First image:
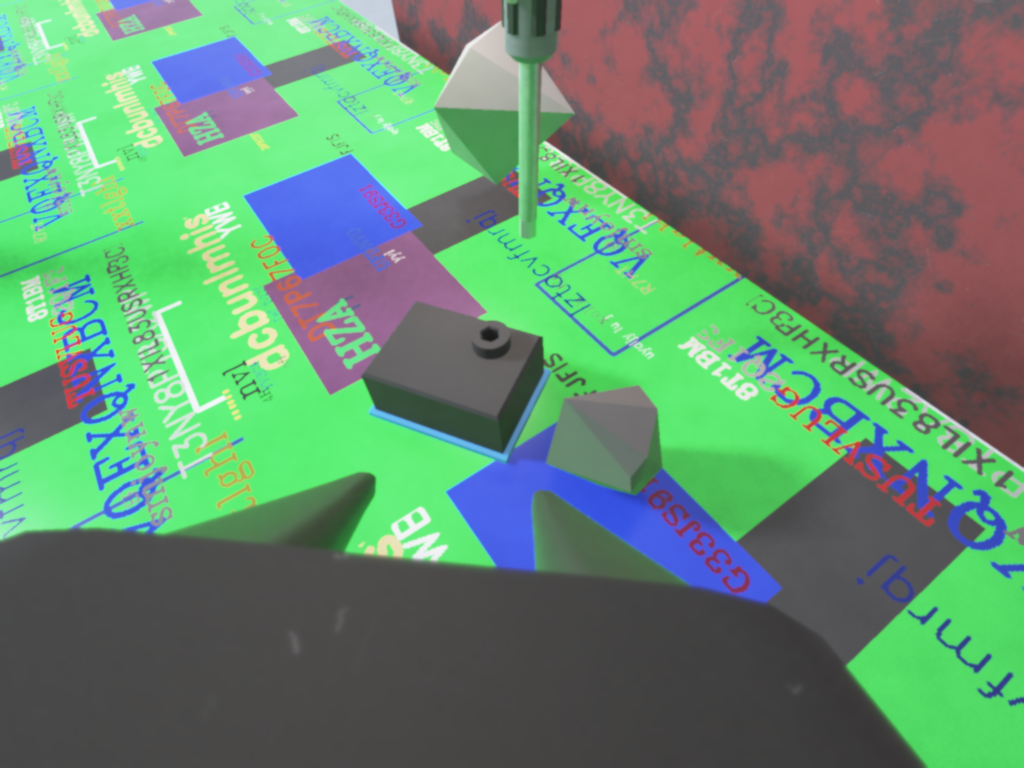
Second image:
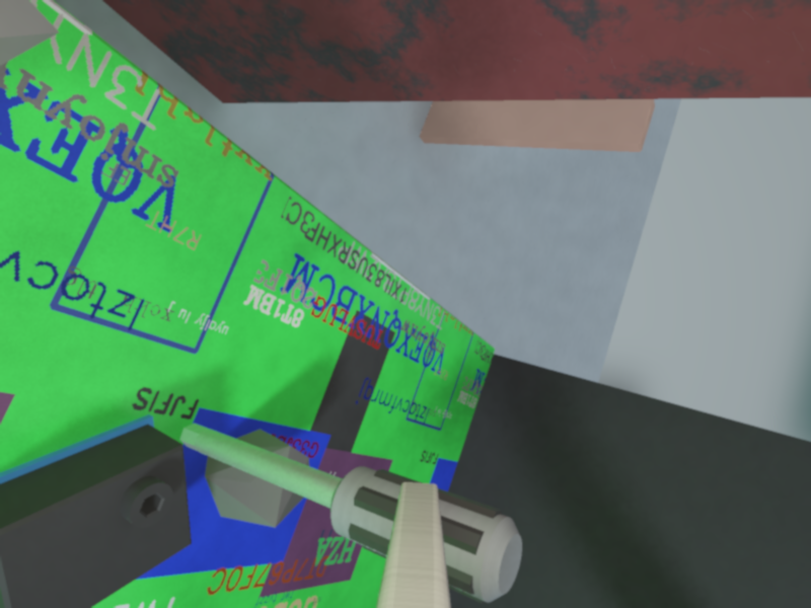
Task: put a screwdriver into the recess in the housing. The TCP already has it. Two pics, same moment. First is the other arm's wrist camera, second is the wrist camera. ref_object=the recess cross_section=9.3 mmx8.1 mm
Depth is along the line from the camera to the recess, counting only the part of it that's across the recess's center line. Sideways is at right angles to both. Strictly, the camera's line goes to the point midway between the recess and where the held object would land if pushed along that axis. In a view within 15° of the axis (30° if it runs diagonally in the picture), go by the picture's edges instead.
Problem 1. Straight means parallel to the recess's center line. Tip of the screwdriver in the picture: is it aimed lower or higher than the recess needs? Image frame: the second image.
lower
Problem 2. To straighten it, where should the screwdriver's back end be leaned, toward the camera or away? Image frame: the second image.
It should be leaned away from the camera.
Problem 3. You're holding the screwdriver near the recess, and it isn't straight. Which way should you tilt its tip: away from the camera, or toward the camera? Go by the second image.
toward
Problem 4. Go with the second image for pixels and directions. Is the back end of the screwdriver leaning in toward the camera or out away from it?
toward
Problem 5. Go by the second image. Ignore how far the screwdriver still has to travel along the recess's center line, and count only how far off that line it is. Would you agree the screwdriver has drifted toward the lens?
Yes
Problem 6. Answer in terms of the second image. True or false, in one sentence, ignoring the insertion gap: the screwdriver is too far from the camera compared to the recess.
False, it is not too far from the camera.
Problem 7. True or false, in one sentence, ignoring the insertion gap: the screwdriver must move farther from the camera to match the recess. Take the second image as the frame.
True, it must move farther from the camera.
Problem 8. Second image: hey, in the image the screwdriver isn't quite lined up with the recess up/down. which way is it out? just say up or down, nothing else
up
